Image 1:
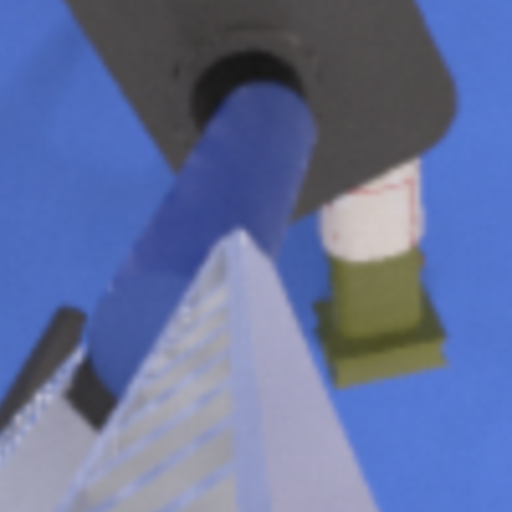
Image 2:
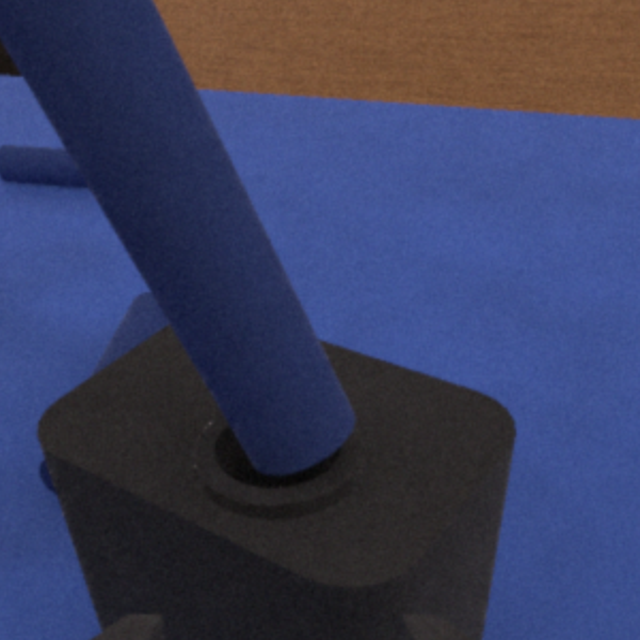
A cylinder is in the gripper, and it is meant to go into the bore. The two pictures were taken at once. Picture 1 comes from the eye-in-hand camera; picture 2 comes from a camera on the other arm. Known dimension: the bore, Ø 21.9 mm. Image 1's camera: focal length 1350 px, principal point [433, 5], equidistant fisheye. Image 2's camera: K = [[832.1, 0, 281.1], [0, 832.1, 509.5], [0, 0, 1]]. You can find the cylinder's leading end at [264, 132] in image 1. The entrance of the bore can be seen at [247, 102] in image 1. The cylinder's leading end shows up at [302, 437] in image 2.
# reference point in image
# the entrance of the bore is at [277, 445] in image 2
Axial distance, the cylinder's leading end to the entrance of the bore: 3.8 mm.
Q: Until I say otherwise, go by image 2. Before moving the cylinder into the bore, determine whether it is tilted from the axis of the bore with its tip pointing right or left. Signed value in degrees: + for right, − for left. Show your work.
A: Tip at [302, 437]
50 mm back along its center line: [146, 146]
If it were straight, that would be at [285, 119]
The difference has a component of 144.4 px left
At about 7.77 px/mm, that's 144.4 / 7.77 = 18.6 mm
Its tail end leans asin(18.6 / 50) = 22° that way, so its tip points right
Answer: 22

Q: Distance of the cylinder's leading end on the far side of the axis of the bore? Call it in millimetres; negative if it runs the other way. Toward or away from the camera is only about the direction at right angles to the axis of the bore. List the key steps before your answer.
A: Image 2: tip at [302, 437], bore at [277, 445]
Image 1: tip at [264, 132], bore at [247, 102]
Let g be the gap along the axis, d the offset away from image 2's camera, and s the offset to the right in image 2
s ≈ 4.3 mm
In image 2 it looks 1.0 mm out along the axis: 0.78 g + 0.62 d - 0.01 s = 1.0
In image 1 it looks 6.3 mm out along the axis: 0.51 g - 0.65 d + 0.57 s = 6.3
Solving: g = 3.7 mm, d = -3.0 mm
Answer: -3.0

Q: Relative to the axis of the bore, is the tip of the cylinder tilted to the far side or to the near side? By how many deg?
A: 7° to the near side

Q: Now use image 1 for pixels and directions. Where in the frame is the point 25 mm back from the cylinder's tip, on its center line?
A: [246, 171]

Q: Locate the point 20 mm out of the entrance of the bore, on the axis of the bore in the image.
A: [266, 157]

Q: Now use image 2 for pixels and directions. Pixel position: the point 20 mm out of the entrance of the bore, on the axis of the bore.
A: [269, 344]

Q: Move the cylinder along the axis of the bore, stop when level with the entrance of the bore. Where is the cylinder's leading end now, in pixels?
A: [303, 455]

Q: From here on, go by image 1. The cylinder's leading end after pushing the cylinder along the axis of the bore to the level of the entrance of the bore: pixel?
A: [261, 122]
